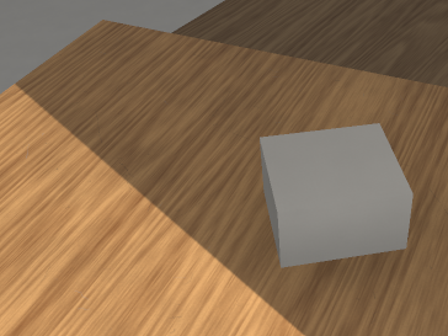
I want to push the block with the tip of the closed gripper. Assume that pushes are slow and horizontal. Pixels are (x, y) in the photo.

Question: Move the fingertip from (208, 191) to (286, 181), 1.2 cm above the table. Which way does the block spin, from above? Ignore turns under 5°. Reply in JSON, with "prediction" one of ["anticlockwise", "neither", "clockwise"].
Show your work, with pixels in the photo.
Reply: In the photo, it goes mostly right.
The center of mass is at (332, 192). Projected to the push's height, it's at (332, 199).
The push's line passes above the center of mass.
Pushing right, above the center of mass, turns it clockwise.
Answer: {"prediction": "clockwise"}
